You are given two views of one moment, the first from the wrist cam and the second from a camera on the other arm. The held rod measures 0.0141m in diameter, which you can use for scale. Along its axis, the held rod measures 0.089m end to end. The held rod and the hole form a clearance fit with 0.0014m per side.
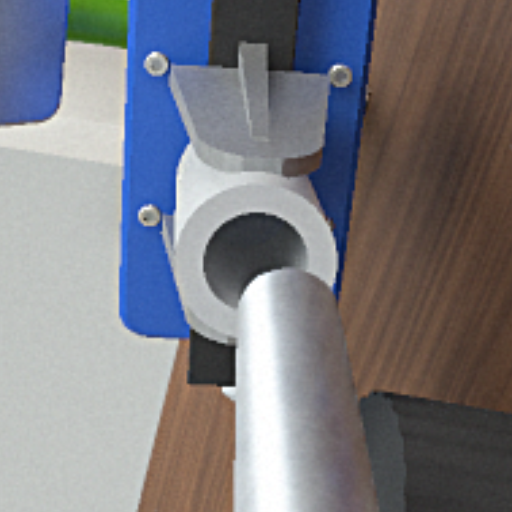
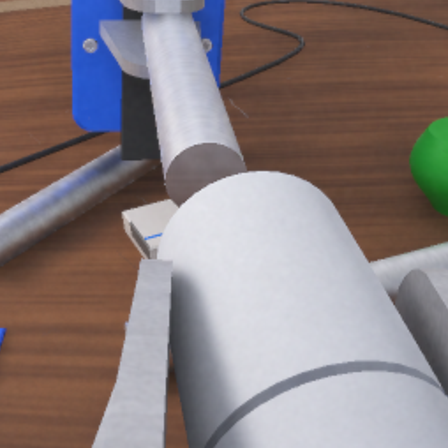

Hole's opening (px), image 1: (255, 263)
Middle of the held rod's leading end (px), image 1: (288, 317)
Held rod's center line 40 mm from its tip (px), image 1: (301, 461)
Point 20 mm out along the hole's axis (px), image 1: (263, 306)
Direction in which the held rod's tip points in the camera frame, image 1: [0.03, -0.48, 0.88]
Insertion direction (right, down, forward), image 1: [-0.02, -0.46, 0.89]
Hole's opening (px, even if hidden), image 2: (252, 257)
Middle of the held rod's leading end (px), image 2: (206, 179)
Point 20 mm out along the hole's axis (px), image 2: (226, 189)
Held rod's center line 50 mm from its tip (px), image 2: (179, 72)
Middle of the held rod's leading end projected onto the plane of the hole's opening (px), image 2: (238, 274)
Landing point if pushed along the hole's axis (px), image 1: (273, 253)

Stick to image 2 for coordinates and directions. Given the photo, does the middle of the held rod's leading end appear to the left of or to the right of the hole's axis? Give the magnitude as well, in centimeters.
Left, 0.26 cm

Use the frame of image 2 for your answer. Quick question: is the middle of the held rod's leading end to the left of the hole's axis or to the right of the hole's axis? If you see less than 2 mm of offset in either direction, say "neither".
Left

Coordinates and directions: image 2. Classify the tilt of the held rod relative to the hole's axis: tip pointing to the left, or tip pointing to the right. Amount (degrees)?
Left, 2°

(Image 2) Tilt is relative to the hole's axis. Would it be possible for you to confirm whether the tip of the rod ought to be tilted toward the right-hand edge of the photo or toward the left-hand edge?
It ought to be tilted toward the right-hand edge.

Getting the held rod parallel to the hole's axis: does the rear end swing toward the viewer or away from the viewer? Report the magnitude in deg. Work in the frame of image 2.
Away, 2°

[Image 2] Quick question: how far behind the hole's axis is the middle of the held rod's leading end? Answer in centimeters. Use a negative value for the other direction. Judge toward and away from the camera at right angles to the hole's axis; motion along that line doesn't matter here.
0.18

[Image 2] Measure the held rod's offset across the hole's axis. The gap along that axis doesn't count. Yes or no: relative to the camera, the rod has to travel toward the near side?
Yes
